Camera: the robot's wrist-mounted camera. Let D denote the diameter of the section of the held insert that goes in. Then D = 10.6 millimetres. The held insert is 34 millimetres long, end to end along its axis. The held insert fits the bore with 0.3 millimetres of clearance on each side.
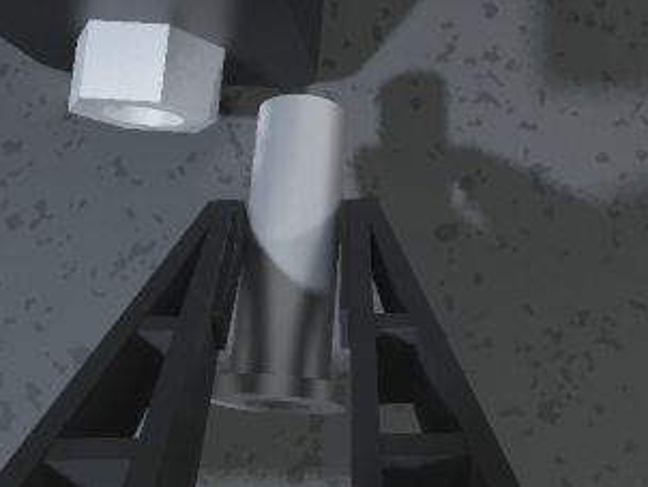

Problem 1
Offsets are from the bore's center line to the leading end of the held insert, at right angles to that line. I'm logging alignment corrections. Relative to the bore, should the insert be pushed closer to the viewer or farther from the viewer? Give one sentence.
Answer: It should be pushed farther from the viewer.
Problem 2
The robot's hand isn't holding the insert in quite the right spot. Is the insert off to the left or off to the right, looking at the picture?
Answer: It's off to the right.
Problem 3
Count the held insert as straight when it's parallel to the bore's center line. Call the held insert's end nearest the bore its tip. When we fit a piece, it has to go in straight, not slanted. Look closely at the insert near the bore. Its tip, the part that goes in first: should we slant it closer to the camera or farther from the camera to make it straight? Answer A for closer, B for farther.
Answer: A
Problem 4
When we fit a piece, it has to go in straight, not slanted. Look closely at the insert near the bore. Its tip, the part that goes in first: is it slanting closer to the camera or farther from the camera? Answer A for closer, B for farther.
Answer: B
